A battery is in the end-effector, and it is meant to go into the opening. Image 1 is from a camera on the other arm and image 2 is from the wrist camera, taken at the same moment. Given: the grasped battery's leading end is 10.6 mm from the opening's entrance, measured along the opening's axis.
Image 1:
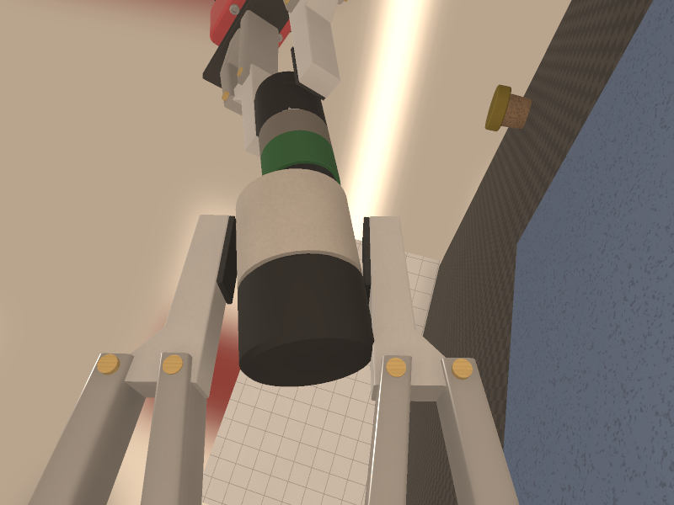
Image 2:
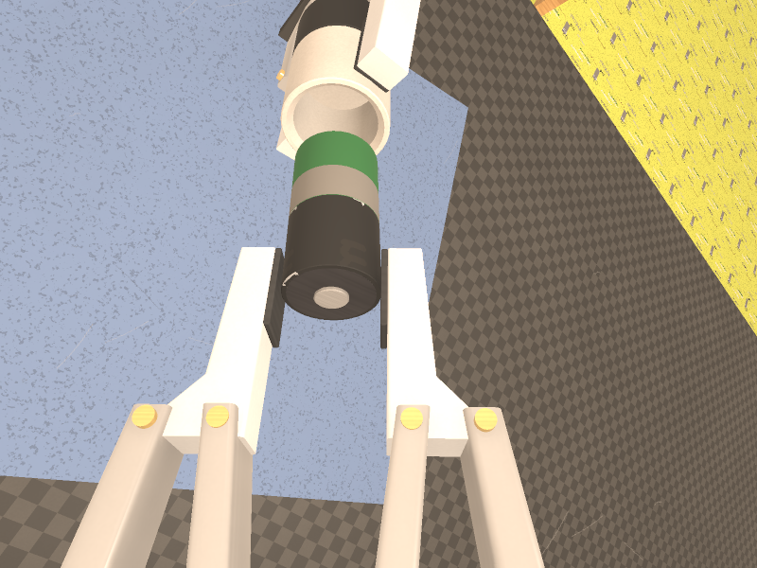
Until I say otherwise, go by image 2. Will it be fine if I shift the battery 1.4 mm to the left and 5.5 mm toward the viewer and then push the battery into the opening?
Not yet. Tilt the battery's tail end 2 deg to the left, pivoting on its tip. Then make that move, and slide it straight in.
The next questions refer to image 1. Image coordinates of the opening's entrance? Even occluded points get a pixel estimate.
(292,207)
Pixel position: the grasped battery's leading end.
(302,190)
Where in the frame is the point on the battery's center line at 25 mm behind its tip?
(294,141)
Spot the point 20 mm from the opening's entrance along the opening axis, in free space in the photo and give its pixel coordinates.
(287,162)
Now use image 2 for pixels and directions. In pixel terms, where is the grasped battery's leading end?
(336,163)
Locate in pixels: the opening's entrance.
(335,127)
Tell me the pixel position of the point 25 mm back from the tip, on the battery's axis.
(334,223)
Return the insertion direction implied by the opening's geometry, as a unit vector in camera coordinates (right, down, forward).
[0.01, -0.83, 0.56]
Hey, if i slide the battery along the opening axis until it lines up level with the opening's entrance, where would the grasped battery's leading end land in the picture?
(338,141)
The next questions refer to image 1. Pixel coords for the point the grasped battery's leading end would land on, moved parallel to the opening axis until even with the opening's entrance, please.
(306,214)
